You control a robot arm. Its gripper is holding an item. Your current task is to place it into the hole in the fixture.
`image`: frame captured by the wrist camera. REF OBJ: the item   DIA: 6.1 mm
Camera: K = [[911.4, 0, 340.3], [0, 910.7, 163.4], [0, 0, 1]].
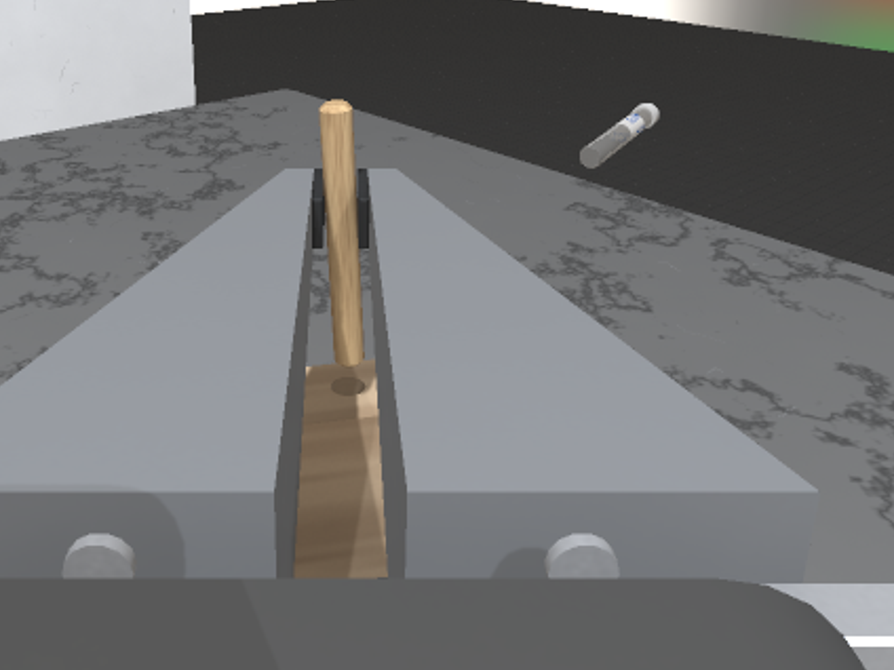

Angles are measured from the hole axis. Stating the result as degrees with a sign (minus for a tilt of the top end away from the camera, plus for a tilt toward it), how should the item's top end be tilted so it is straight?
-2°
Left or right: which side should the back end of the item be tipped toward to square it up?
Right
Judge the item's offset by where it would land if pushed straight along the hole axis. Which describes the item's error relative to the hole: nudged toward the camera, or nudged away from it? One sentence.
It's nudged toward the camera.
